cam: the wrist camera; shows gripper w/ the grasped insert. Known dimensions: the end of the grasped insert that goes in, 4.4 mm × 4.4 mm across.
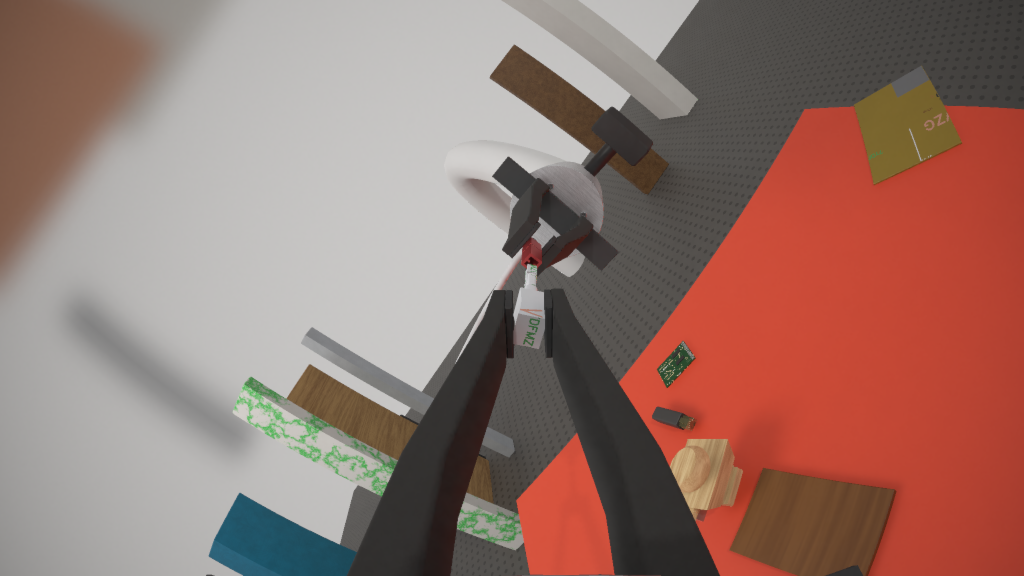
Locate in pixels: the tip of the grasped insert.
(531, 268)

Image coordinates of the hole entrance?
(531, 263)

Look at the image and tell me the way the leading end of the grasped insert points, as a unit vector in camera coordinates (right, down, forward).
[0.05, -0.47, 0.88]

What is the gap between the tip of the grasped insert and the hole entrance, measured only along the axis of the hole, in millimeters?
6.9 mm

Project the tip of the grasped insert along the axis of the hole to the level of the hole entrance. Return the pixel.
(531, 263)

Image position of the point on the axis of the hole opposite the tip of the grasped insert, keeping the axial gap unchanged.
(531, 268)

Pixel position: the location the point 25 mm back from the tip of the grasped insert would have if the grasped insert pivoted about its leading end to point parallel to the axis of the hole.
(530, 292)

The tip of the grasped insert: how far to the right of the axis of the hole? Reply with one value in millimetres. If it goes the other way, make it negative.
-0.1

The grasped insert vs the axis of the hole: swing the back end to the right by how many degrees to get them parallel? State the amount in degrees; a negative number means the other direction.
0

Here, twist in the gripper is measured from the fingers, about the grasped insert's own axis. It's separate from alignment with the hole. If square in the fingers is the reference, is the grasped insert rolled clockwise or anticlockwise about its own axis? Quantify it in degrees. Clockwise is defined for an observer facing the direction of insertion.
Hard to tell from this view: somewhere between 24° clockwise and 4° anticlockwise. I'd look again from closer, or from another side.

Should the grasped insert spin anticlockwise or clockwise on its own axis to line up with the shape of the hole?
Clockwise

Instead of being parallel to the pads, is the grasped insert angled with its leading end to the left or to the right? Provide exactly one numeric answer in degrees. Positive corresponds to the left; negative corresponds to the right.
-2

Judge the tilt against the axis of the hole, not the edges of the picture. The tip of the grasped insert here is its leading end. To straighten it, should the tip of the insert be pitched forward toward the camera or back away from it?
The tip should be pitched back away from the camera.

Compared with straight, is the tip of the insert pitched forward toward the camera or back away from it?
The tip is pitched forward toward the camera.

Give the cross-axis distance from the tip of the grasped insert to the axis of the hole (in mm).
0.1 mm
